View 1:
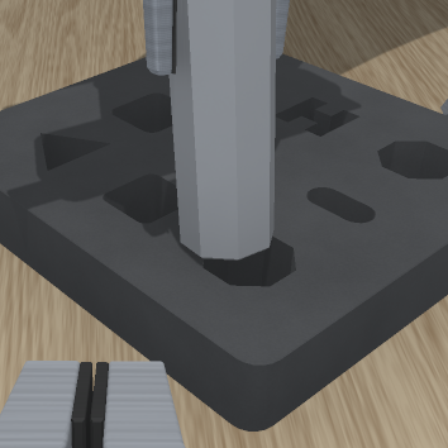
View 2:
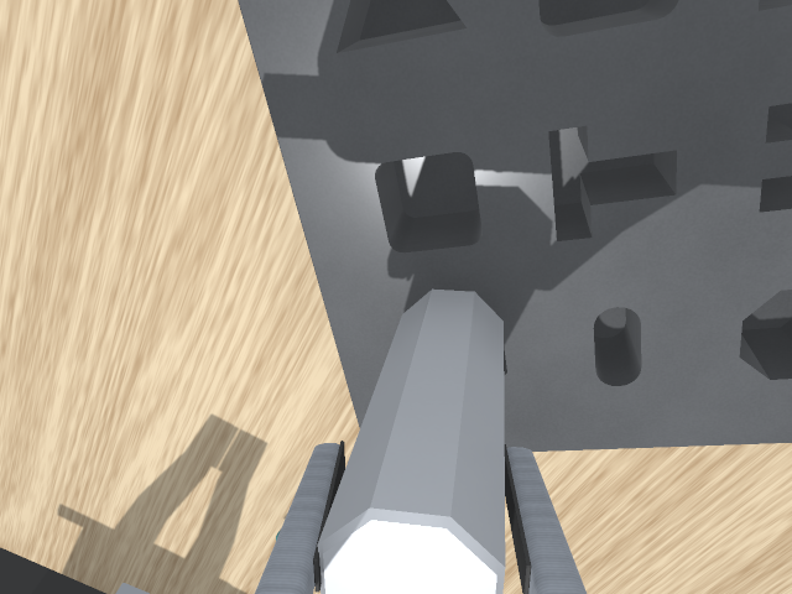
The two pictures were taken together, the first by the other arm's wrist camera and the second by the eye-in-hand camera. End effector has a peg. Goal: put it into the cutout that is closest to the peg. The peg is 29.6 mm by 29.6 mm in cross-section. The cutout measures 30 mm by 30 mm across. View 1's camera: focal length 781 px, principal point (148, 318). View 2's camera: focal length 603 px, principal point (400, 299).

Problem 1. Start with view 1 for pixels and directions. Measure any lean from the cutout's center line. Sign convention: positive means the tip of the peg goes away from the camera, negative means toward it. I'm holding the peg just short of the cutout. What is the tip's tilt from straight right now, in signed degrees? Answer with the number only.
-5
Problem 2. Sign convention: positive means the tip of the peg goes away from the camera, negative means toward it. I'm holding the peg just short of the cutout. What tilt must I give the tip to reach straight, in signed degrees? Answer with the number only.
5
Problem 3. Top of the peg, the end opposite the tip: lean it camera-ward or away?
Camera-ward
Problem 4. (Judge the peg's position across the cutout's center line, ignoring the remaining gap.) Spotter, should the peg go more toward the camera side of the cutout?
Yes
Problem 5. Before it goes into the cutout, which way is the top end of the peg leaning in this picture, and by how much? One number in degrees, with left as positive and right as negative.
4°
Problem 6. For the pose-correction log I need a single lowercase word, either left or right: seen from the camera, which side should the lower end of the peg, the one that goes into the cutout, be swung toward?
left
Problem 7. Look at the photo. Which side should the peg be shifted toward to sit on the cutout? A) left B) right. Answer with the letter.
B
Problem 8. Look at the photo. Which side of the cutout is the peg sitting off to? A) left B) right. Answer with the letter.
A
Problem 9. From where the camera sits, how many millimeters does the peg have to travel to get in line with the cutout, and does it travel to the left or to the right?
7 mm, to the right
